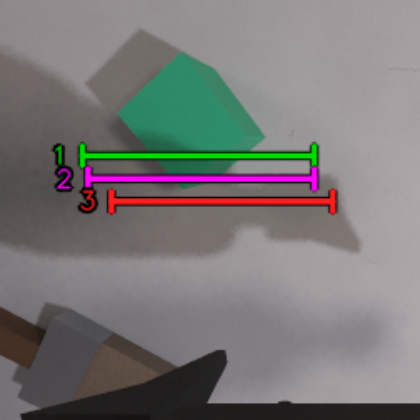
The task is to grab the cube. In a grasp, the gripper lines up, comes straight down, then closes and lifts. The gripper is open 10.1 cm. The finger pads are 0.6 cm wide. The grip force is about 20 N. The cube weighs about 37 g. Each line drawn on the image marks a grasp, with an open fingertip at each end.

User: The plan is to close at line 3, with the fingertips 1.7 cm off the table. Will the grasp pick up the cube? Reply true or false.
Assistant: false
